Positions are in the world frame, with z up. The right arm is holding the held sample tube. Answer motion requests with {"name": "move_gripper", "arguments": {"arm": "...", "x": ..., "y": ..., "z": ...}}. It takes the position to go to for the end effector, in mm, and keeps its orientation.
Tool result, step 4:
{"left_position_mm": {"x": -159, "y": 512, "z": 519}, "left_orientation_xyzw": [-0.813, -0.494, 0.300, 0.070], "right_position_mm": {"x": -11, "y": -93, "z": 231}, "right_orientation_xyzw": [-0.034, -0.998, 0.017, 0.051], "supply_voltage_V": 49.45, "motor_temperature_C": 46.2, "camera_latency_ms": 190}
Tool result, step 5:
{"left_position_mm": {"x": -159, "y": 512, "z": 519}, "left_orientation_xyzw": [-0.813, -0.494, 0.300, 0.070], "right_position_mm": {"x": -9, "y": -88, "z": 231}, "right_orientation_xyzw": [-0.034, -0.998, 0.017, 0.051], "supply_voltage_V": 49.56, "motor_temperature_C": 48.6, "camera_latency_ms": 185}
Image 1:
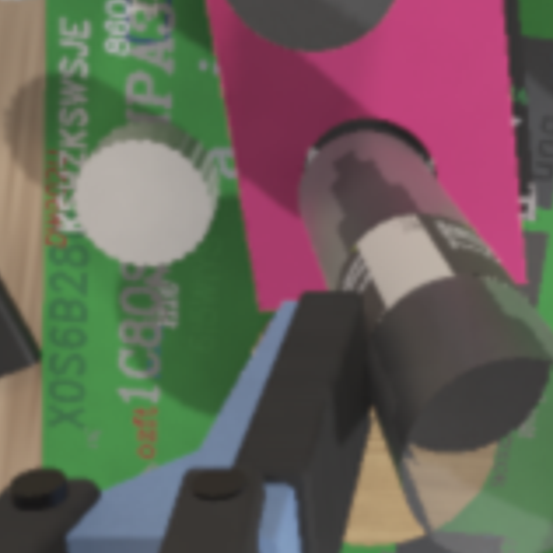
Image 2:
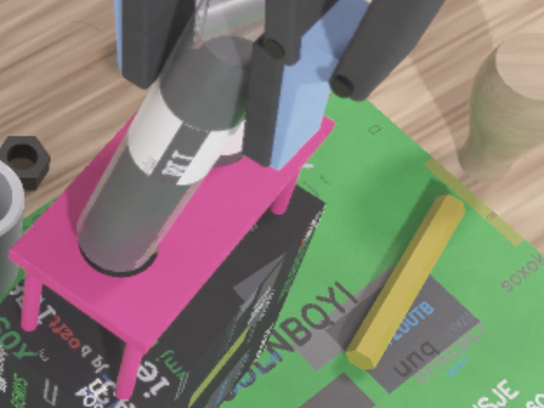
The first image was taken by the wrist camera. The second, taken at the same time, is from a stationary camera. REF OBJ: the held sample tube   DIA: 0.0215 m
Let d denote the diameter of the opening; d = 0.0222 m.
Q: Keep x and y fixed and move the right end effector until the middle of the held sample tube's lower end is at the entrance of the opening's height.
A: {"name": "move_gripper", "arguments": {"arm": "right", "x": -9, "y": -88, "z": 228}}
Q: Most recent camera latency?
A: 185 ms
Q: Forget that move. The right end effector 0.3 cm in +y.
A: {"name": "move_gripper", "arguments": {"arm": "right", "x": -9, "y": -85, "z": 231}}
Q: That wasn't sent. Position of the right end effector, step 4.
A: {"x": -11, "y": -93, "z": 231}
